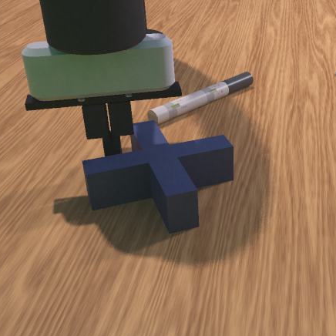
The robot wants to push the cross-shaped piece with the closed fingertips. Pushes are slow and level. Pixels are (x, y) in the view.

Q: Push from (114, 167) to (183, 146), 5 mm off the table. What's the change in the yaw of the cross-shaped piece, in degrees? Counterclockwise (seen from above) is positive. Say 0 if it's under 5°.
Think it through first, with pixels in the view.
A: In the view, it goes mostly right.
The center of mass is at (160, 170). Projected to the push's height, it's at (162, 182).
The push's line passes above the center of mass.
Pushing right, above the center of mass, turns it clockwise.
Answer: -45
